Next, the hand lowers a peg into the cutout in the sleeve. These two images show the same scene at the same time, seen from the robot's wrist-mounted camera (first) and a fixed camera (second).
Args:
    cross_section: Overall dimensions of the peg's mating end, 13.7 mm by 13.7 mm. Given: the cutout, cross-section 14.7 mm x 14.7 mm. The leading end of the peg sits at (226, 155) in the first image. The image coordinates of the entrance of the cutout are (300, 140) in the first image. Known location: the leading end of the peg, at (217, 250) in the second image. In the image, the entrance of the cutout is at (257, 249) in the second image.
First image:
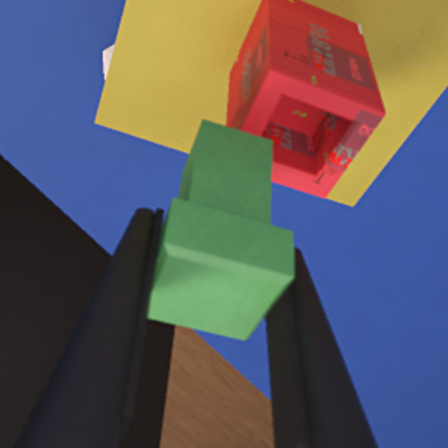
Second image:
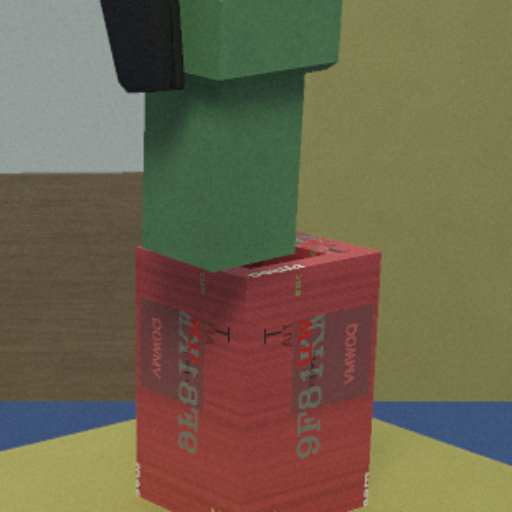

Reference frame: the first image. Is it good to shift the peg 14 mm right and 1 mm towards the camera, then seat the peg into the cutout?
Not yet. Tilt the peg's rear end 2° right and 2° towards the camera, pivoting on its tip. Twist it 3° clockwise, as seen from its rear end. Then make that move, and guide it straight in.
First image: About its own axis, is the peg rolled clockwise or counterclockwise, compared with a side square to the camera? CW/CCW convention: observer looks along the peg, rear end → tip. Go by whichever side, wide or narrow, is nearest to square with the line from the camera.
clockwise
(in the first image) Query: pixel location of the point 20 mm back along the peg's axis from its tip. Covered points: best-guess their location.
(217, 235)
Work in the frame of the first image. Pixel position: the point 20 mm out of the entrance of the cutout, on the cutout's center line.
(307, 214)
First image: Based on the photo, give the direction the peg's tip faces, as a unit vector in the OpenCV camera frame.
[0.07, -0.73, 0.68]
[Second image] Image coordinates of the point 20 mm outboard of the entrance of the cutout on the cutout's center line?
(261, 94)
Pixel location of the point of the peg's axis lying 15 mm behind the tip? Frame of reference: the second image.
(222, 130)
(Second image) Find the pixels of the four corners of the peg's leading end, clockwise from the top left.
(142, 248), (221, 230), (294, 253), (213, 272)
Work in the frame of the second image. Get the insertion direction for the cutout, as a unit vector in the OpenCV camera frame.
[0.02, 0.91, 0.42]
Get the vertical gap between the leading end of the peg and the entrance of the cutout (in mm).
3
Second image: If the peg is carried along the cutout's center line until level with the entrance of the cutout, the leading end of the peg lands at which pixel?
(217, 272)
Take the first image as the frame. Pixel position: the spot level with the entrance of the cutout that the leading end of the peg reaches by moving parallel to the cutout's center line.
(227, 146)
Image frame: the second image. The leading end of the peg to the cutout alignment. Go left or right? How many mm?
5 mm right
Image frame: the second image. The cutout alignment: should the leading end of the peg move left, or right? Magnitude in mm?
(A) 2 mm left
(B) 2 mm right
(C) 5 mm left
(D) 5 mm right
D
